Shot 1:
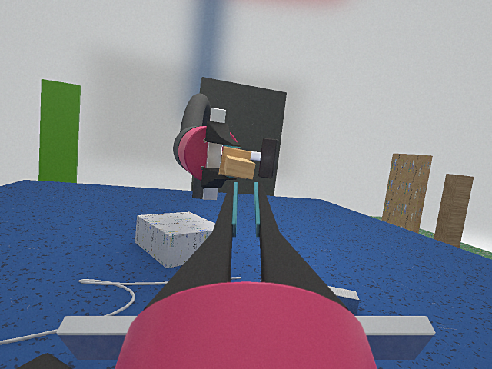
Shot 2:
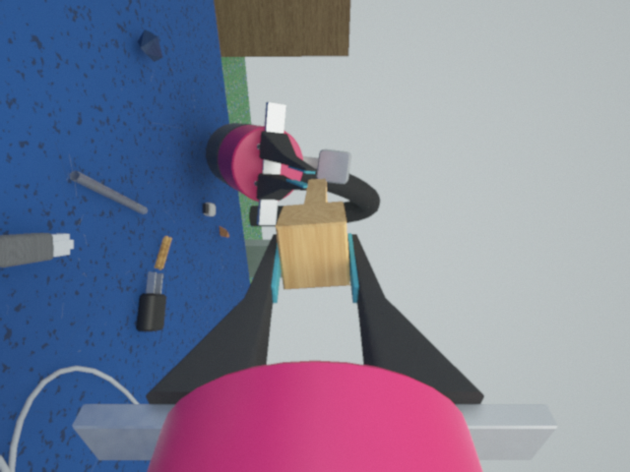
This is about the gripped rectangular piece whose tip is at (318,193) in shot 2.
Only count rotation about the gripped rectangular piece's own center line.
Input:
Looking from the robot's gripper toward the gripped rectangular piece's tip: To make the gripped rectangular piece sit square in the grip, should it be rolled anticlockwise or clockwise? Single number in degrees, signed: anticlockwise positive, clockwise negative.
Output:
-5

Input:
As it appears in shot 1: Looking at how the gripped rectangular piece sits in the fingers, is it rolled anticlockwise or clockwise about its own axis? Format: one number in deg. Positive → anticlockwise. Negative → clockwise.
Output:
-5

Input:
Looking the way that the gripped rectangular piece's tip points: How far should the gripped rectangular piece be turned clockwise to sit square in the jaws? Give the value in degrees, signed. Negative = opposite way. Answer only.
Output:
+5

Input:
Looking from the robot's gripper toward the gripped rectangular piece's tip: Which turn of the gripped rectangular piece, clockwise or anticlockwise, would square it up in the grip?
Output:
Clockwise
